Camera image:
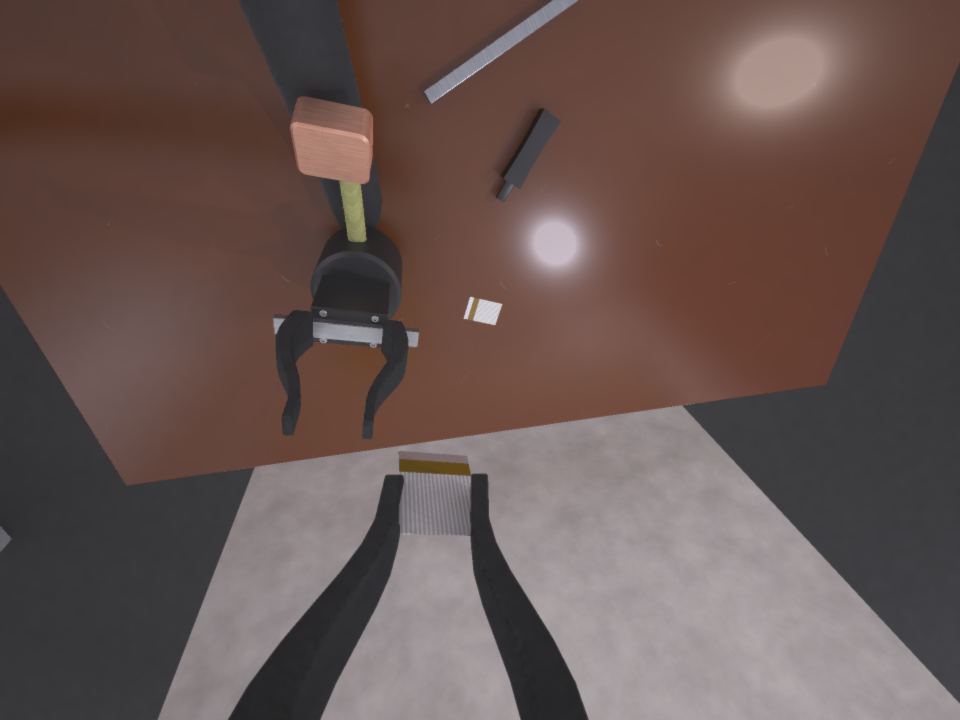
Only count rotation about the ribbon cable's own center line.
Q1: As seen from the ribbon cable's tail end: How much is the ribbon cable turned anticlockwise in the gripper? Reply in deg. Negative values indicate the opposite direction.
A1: -14

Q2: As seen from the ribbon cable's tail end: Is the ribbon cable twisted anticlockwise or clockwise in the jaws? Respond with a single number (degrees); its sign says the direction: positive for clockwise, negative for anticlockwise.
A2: 14

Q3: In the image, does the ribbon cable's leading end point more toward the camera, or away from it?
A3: Away

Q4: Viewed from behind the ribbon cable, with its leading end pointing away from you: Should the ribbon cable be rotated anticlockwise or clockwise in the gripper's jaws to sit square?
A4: Anticlockwise
